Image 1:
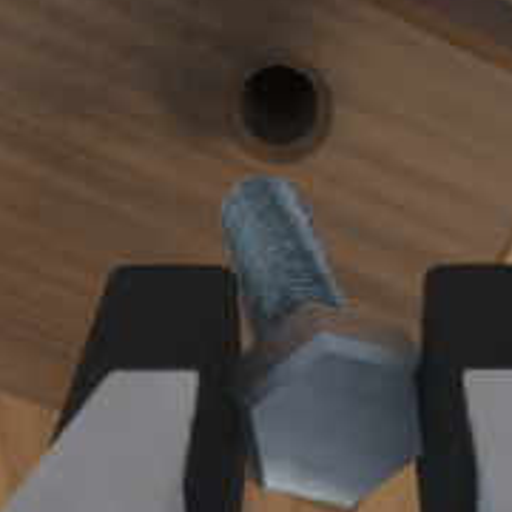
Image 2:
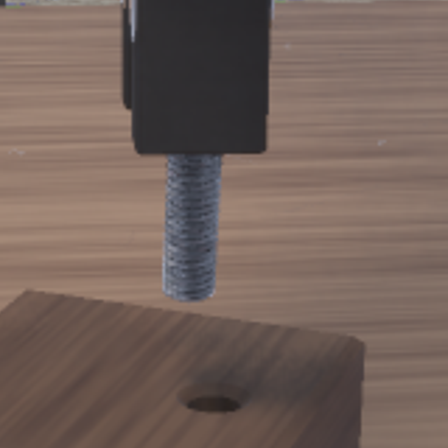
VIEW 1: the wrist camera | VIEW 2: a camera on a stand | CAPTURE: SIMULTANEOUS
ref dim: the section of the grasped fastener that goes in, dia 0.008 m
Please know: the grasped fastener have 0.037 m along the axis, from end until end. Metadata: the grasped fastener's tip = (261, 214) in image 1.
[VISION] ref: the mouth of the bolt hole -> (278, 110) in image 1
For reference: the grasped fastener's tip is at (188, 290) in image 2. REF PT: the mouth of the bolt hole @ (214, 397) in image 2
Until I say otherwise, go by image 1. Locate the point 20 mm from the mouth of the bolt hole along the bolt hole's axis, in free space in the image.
(270, 184)

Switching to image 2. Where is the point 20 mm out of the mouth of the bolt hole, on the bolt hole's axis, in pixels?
(217, 273)

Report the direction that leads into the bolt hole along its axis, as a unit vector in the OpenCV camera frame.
[-0.02, 0.93, 0.36]

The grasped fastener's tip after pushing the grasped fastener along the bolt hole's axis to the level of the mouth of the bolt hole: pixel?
(186, 395)

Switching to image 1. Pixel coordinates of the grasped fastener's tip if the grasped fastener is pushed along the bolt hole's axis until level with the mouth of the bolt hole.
(269, 149)

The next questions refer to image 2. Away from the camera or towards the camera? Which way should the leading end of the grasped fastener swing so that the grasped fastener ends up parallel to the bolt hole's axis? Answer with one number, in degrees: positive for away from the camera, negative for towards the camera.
-11

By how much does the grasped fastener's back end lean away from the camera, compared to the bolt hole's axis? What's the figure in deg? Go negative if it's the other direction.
-11

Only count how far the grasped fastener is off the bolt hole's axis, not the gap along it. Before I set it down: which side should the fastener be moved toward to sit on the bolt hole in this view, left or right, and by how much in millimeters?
Right, 4.2 millimeters

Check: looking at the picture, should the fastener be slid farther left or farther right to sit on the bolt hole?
Farther right

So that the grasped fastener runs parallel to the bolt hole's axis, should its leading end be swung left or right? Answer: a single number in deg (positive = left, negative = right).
-2

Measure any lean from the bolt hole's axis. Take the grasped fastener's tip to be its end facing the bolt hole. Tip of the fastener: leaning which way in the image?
Left

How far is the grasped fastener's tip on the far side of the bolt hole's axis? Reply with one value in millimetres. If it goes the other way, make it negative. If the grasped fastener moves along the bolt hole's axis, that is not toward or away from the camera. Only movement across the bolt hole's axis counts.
+0.6

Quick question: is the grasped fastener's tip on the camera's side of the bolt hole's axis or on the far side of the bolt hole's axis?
far side
